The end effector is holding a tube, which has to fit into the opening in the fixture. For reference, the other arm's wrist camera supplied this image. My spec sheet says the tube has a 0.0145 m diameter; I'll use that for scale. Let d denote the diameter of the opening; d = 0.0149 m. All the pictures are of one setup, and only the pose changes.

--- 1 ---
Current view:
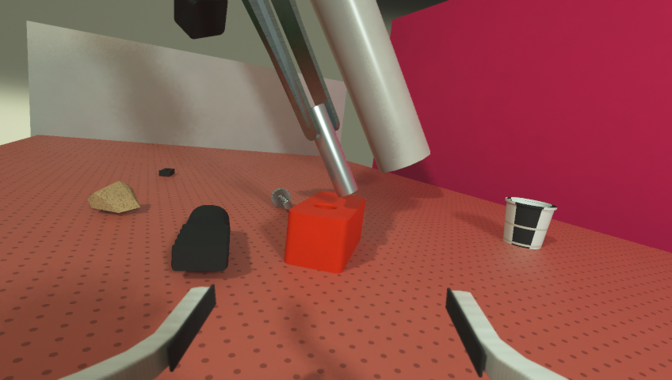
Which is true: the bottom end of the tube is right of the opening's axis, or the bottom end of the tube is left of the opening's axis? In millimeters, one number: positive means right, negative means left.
+13.7
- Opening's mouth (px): [325, 206]
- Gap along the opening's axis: 10.6 mm

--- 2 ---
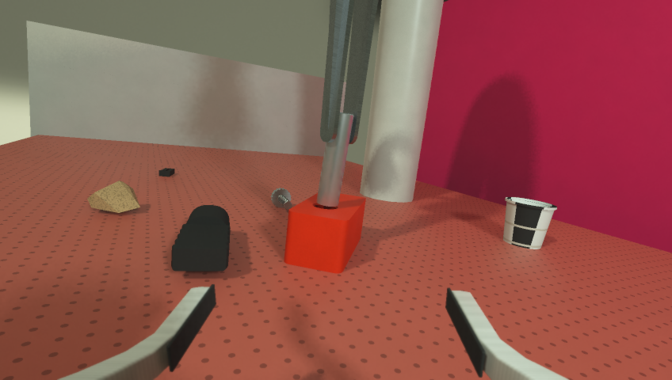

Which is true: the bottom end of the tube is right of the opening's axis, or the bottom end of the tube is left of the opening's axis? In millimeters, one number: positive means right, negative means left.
+1.1
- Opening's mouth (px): [325, 206]
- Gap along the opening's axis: 2.4 mm

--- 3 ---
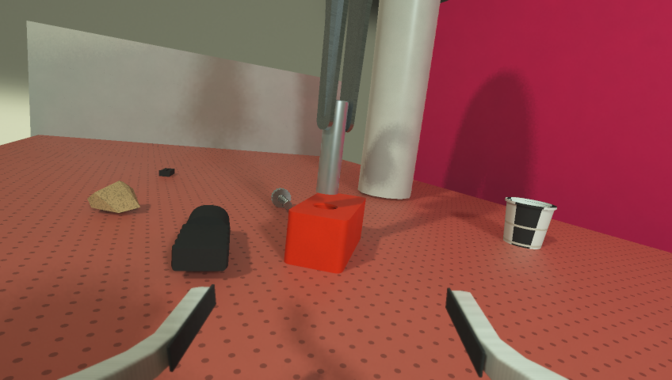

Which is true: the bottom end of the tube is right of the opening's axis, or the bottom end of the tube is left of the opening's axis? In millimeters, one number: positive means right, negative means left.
0.0
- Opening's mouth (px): [325, 206]
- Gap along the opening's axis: 9.3 mm

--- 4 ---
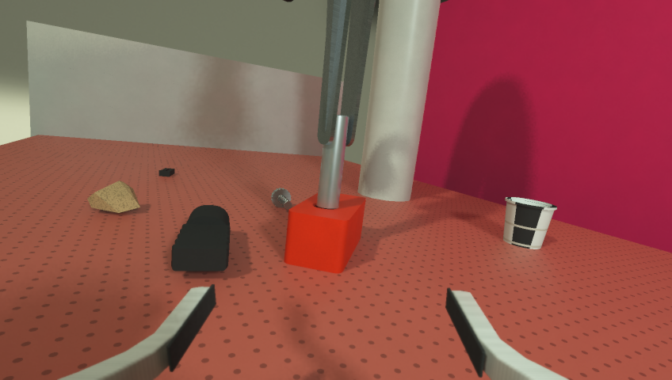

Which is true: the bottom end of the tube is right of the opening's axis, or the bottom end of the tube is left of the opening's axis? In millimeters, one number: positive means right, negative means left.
+1.5
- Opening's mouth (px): [325, 206]
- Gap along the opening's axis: 0.4 mm

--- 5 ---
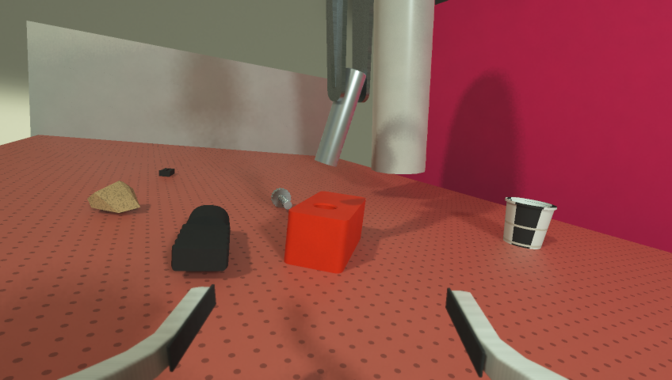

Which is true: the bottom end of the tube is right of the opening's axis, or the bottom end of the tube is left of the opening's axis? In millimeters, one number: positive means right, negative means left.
-3.0
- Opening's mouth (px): [325, 206]
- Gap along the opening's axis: 28.6 mm

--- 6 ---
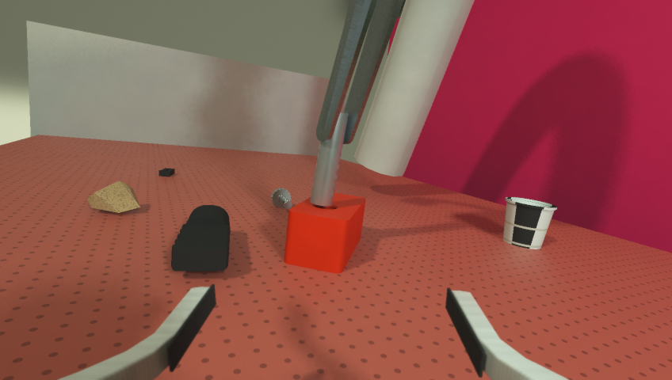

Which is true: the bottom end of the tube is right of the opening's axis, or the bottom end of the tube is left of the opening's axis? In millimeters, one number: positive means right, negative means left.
-3.0
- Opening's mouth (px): [325, 206]
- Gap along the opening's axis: 2.5 mm

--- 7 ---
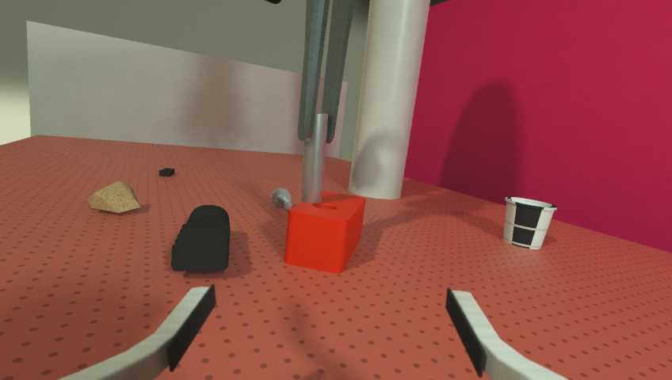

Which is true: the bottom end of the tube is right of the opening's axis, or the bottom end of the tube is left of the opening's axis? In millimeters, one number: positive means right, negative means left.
-9.5
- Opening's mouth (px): [325, 206]
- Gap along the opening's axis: 0.5 mm

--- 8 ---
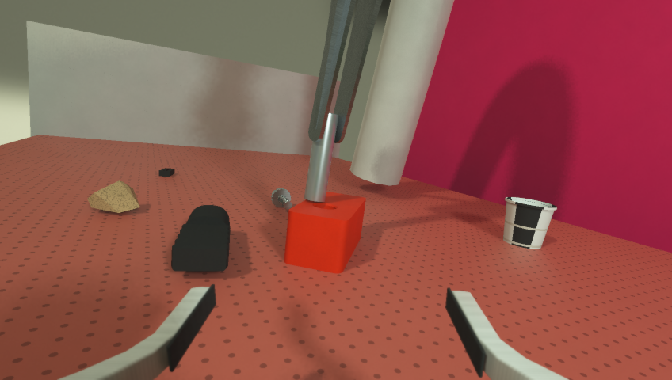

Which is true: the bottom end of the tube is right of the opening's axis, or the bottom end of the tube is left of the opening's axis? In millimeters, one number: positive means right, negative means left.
-7.7
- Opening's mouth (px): [325, 206]
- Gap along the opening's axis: 1.4 mm
